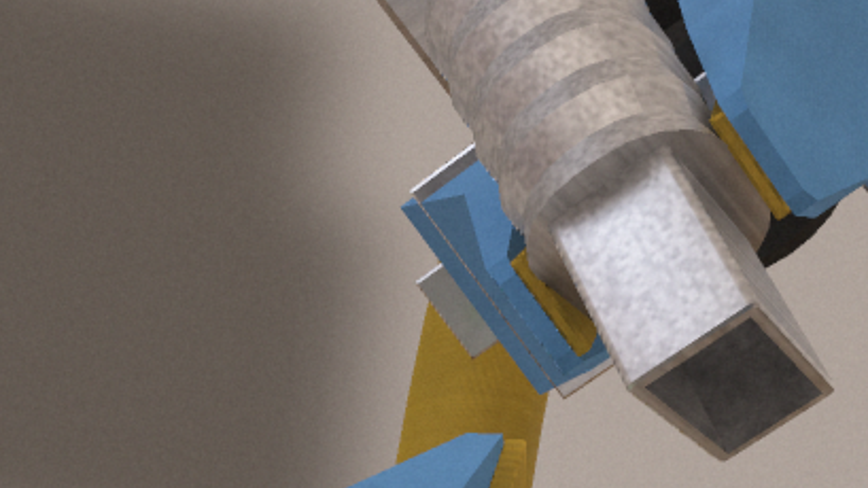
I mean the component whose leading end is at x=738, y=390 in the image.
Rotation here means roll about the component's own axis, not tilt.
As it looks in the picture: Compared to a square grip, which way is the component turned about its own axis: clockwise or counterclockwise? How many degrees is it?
1 deg clockwise
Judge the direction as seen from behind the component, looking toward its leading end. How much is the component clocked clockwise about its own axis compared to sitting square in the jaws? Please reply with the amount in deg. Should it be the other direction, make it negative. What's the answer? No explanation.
-1
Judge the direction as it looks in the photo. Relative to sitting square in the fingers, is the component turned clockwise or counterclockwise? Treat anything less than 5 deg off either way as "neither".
neither
